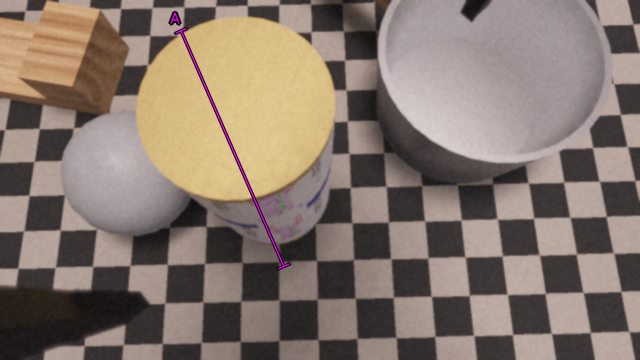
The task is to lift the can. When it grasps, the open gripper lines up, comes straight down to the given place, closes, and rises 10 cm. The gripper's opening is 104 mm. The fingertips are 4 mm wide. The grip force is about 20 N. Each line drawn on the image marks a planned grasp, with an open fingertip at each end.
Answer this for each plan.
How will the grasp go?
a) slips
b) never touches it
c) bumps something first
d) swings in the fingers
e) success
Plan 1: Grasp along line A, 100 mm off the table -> e
